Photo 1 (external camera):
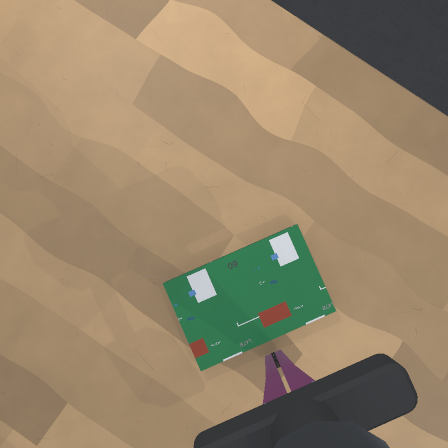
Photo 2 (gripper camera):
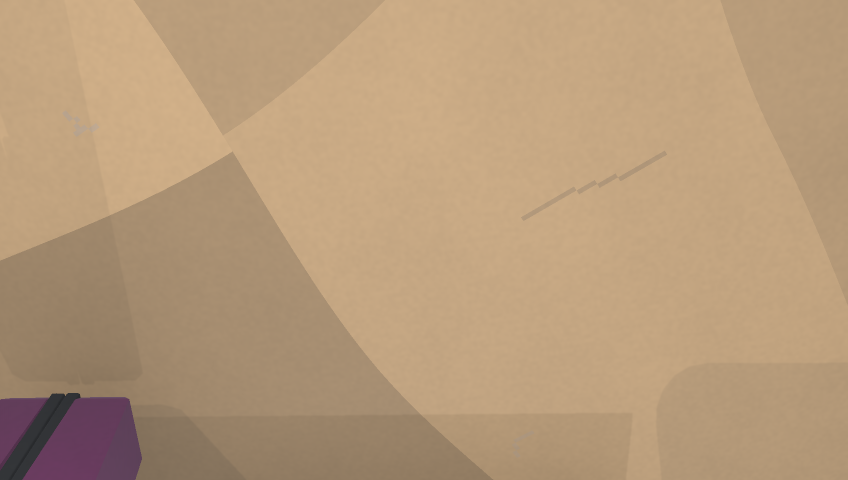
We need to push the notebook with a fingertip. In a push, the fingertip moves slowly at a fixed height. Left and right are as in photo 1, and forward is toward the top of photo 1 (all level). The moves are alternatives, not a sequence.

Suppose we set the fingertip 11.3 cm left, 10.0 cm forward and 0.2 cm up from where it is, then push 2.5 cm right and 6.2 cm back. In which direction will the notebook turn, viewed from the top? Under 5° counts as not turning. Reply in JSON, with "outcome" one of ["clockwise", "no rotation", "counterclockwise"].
{"outcome": "counterclockwise"}

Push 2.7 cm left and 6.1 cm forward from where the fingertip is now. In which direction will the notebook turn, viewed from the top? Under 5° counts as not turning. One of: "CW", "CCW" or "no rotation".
no rotation

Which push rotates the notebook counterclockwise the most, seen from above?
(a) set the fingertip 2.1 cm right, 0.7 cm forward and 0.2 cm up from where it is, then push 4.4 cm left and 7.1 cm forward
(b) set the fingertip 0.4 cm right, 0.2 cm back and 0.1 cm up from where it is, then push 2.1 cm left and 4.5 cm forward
(a)

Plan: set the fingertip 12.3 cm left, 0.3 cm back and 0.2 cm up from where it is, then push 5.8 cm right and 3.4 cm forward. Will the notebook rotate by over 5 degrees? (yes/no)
no

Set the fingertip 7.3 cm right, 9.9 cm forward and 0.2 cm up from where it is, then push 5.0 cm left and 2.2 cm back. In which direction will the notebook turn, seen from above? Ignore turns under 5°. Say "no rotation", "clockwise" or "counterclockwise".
no rotation

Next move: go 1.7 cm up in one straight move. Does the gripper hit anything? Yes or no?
No

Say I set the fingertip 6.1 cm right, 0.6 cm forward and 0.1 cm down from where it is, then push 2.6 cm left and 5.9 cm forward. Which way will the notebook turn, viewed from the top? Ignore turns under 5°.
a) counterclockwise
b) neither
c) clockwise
a

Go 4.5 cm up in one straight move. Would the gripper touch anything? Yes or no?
No

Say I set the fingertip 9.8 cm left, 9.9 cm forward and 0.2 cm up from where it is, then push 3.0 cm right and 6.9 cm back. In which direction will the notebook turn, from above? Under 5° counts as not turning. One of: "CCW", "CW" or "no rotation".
CCW

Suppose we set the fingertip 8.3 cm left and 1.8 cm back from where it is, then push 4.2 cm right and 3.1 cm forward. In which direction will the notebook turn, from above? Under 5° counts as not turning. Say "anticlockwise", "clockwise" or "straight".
anticlockwise

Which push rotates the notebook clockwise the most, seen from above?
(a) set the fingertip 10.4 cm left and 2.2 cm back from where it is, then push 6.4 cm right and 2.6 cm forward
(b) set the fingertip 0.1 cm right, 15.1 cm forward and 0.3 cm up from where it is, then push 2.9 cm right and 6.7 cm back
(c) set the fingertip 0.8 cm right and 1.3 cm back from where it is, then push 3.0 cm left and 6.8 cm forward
(b)
